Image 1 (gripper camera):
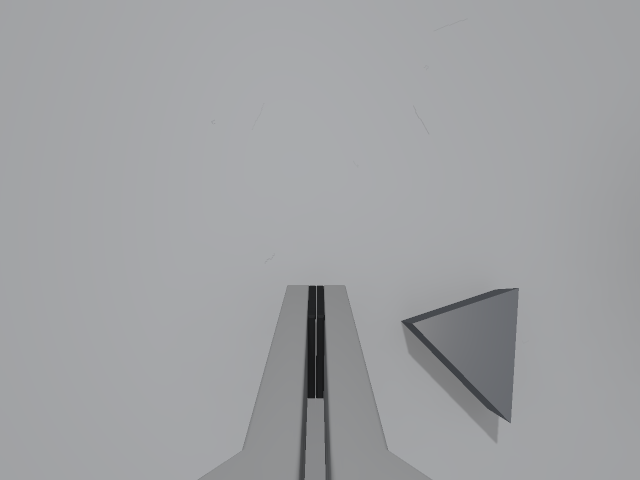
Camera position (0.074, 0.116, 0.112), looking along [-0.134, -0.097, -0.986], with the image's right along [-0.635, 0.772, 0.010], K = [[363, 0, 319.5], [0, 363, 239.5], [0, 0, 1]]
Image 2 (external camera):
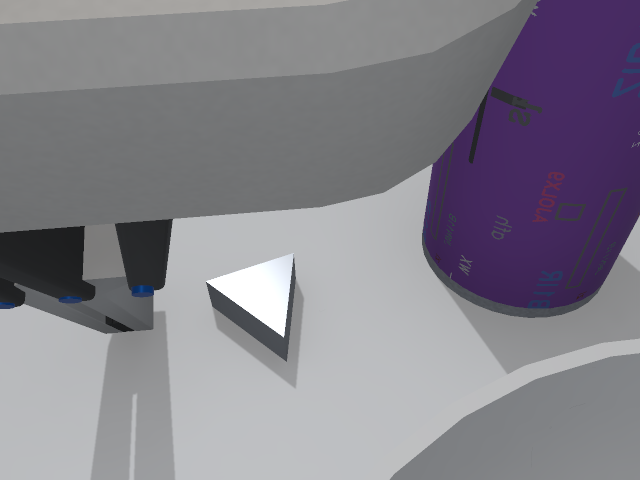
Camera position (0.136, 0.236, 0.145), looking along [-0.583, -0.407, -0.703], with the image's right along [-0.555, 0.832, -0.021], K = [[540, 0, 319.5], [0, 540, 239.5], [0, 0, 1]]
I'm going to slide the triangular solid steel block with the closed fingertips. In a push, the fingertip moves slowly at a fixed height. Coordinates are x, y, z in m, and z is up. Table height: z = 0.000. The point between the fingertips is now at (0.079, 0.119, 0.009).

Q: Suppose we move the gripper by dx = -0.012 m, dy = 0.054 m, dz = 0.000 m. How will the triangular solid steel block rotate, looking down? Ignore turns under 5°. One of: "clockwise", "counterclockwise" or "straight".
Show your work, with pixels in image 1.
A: The push goes from (316, 322) to (500, 419).
In image 1, it goes mostly right.
The center of mass is at (470, 340).
The push's line passes below the center of mass.
Pushing right, below the center of mass, turns it counterclockwise.
Answer: counterclockwise
